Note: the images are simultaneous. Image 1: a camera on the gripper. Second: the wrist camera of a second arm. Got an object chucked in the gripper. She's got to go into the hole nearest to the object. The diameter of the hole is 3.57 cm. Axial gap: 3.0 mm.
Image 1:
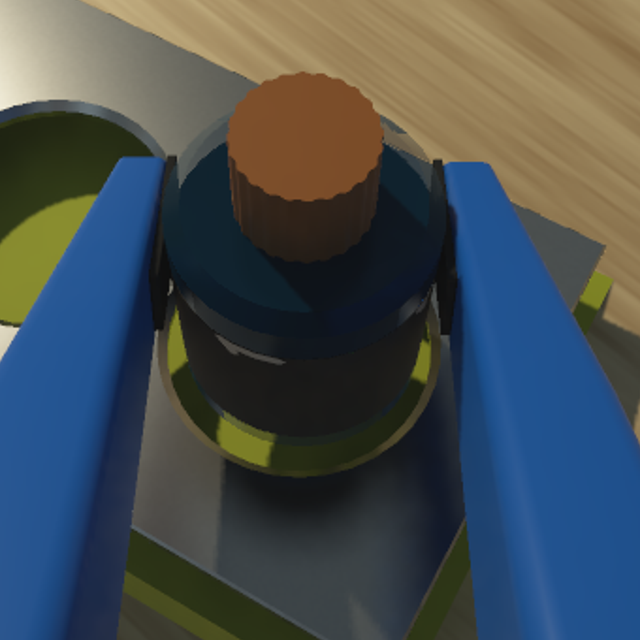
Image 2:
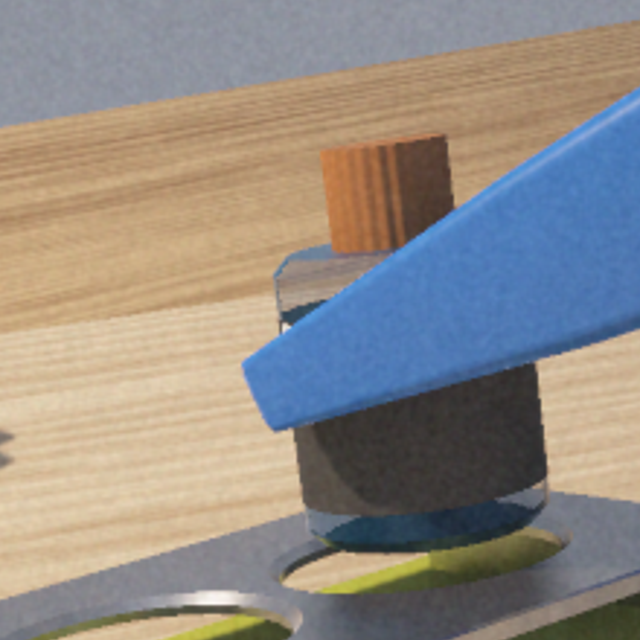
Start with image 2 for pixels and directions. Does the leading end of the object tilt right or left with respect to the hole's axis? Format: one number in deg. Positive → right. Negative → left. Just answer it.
-0.2

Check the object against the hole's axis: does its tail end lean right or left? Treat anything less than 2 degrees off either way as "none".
none
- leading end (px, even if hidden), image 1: (302, 341)
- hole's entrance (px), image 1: (299, 340)
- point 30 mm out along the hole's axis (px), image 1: (300, 226)
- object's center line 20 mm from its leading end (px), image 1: (303, 269)
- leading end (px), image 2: (429, 526)
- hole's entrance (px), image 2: (419, 550)
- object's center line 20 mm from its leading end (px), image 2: (410, 368)
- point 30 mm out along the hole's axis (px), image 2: (389, 313)
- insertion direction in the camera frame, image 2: [0.14, 0.97, 0.22]
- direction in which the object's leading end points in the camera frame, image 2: [0.14, 0.97, 0.22]
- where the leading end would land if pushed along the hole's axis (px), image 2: (432, 549)
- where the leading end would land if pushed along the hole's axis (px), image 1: (301, 350)
